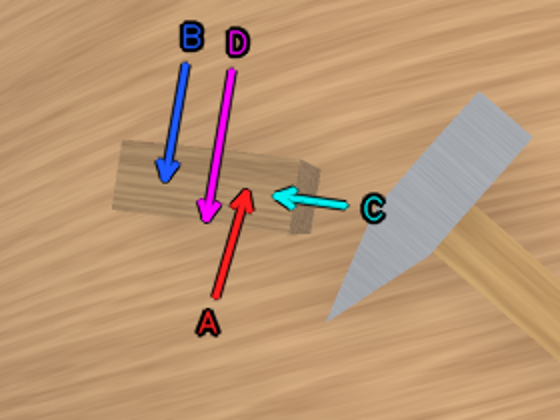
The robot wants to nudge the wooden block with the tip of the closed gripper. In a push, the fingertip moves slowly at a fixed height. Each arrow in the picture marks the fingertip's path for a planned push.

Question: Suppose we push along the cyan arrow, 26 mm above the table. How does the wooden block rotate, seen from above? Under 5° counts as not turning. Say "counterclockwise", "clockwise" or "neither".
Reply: neither
